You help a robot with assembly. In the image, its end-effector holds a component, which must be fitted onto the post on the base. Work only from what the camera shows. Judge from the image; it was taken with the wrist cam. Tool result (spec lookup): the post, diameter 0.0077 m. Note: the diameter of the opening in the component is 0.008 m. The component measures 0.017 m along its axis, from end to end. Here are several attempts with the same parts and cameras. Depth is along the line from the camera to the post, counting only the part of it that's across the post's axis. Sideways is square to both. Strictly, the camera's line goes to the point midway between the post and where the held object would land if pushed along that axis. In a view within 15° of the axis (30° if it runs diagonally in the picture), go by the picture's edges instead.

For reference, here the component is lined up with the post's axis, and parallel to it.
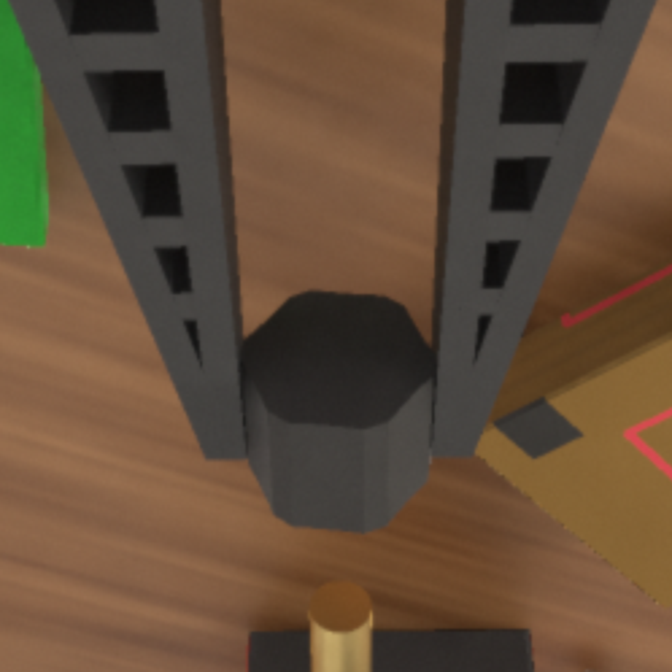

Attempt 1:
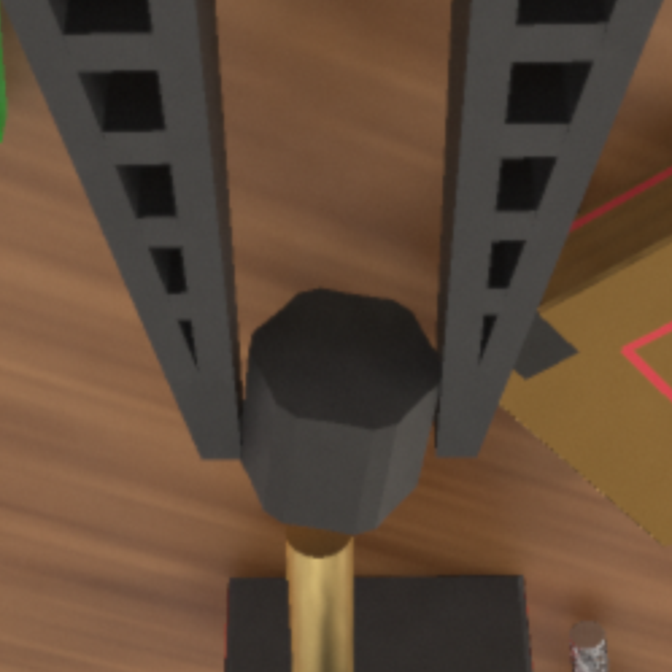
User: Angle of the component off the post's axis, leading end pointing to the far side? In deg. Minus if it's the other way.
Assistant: 0
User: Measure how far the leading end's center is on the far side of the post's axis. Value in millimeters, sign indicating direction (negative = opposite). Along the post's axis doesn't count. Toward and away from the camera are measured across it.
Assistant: 0
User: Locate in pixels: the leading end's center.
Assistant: (328, 465)
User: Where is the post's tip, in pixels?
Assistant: (318, 531)

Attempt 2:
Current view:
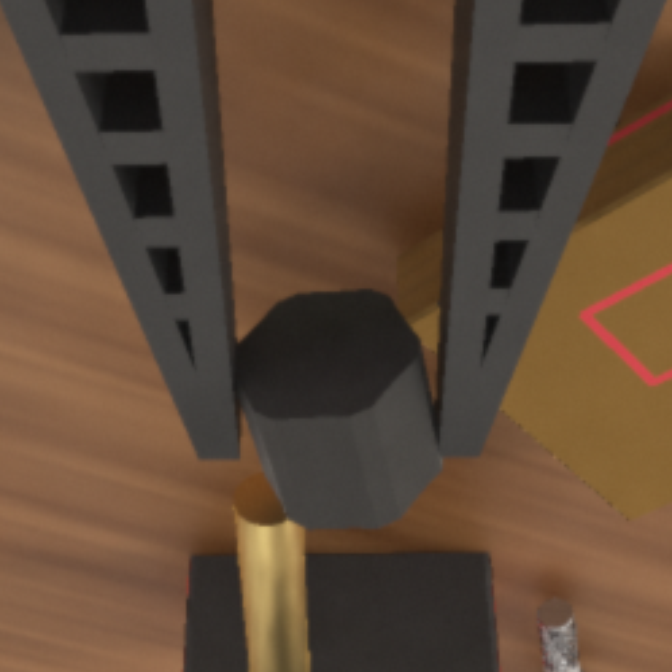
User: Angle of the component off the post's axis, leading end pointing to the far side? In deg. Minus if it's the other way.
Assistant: -4
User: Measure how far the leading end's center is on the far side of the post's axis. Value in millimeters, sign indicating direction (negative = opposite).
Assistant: -1
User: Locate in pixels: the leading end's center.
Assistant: (354, 465)
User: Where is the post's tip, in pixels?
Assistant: (267, 498)

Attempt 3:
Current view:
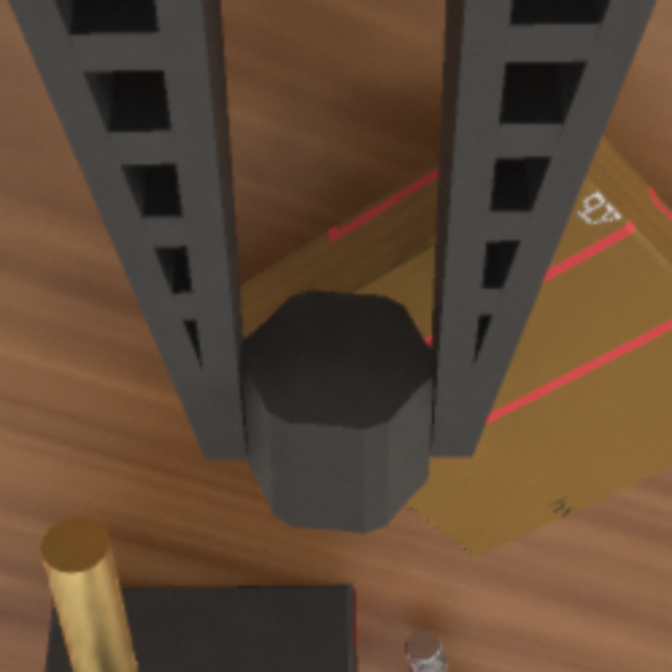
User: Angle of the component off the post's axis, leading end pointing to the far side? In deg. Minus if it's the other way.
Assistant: 0
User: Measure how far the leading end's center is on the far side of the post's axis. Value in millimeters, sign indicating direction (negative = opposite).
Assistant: 0
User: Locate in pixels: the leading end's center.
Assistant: (338, 465)
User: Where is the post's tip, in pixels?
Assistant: (75, 544)

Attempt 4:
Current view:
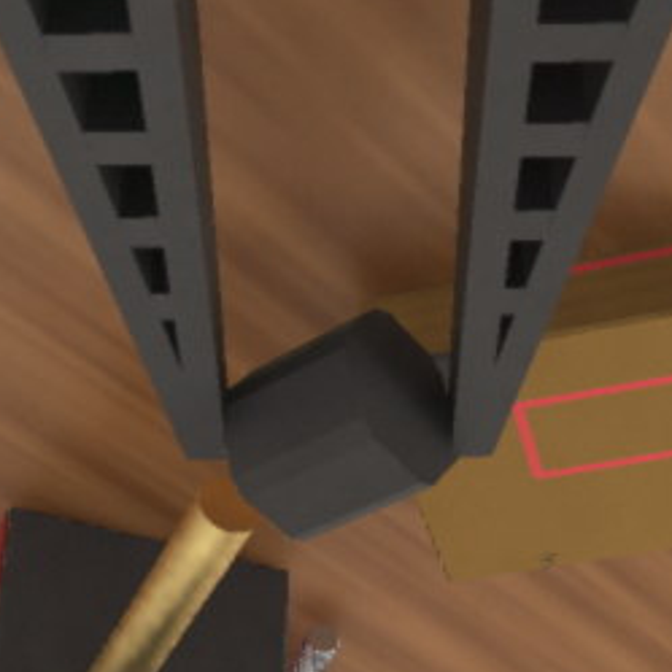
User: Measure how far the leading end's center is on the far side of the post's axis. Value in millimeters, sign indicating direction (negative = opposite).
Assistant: -3
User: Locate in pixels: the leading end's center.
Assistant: (275, 456)
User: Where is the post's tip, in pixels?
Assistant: (229, 505)

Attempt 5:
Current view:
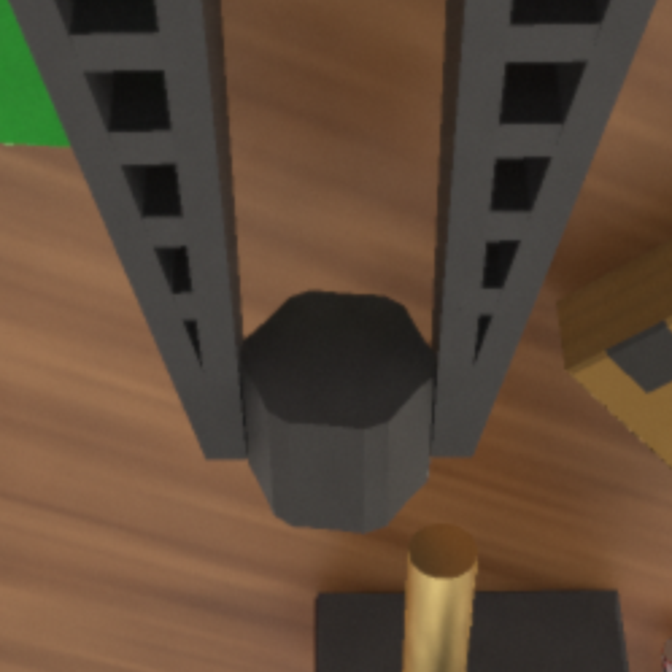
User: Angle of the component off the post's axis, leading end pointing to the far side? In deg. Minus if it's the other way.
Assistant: 0
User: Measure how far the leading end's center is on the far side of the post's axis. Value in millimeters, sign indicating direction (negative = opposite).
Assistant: 5
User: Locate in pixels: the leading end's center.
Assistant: (338, 465)
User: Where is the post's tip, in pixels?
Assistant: (442, 550)

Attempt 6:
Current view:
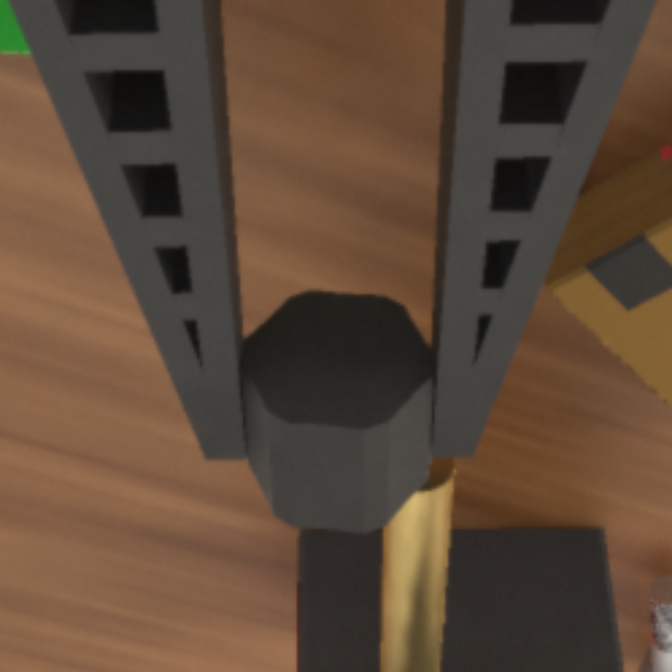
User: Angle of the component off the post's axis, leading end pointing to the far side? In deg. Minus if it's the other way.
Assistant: 0
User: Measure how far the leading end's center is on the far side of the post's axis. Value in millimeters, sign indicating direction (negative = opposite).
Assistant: -1
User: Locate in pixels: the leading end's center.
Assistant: (338, 465)
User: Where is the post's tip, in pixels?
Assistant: (419, 464)
